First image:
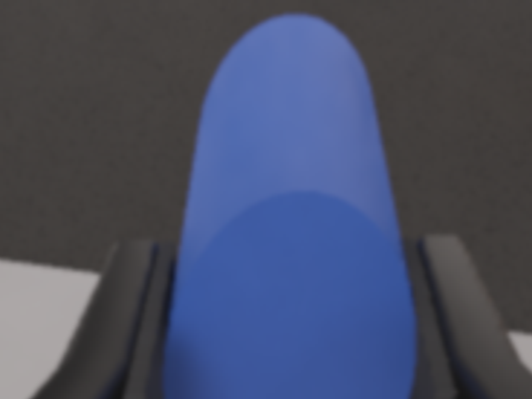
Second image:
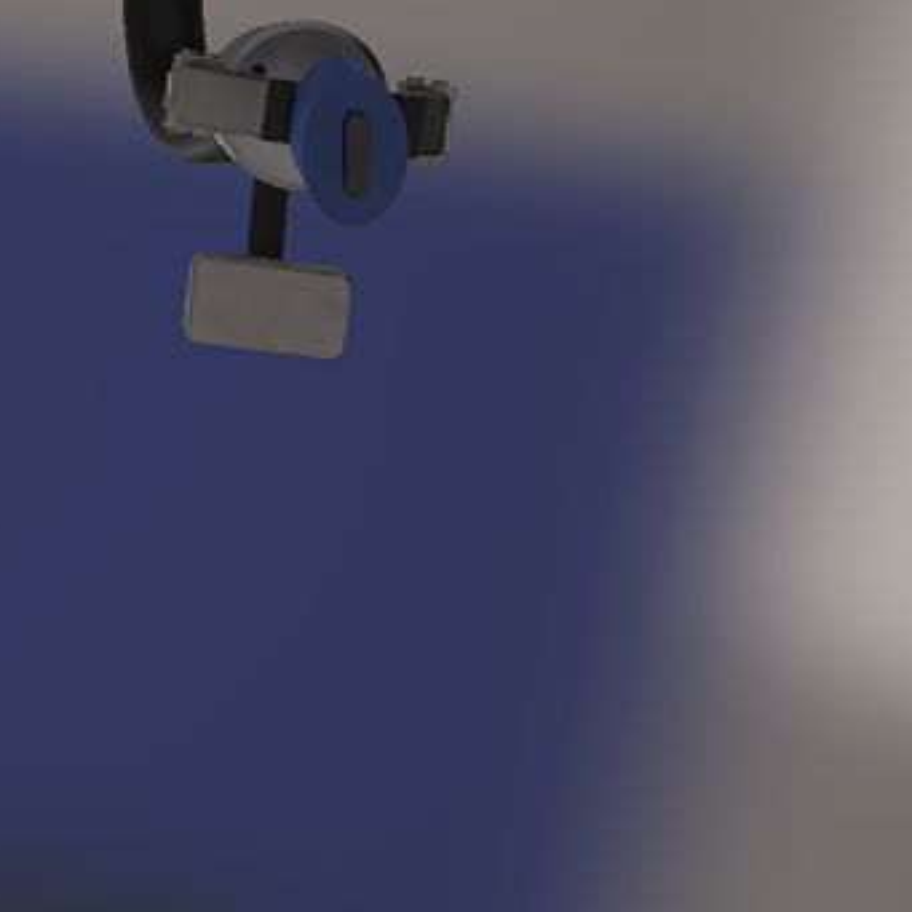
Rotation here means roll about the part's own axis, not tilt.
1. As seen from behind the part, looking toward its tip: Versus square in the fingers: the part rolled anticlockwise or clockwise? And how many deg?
clockwise, 9°
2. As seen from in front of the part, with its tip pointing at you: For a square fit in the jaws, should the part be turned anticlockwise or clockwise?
clockwise
